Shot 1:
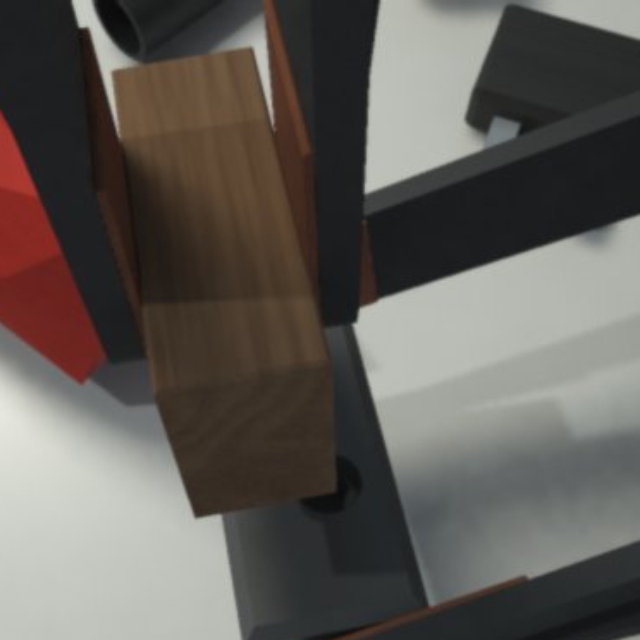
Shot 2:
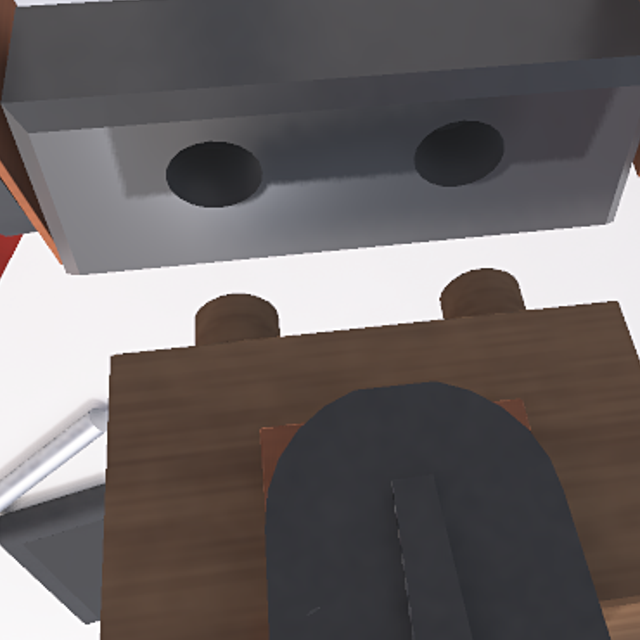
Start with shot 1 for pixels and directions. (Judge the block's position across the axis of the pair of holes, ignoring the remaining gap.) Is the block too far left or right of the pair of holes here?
left
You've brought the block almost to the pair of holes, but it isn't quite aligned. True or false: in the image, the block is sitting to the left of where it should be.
True
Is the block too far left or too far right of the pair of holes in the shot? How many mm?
Left, 9.0 mm
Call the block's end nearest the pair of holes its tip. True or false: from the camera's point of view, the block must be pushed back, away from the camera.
True
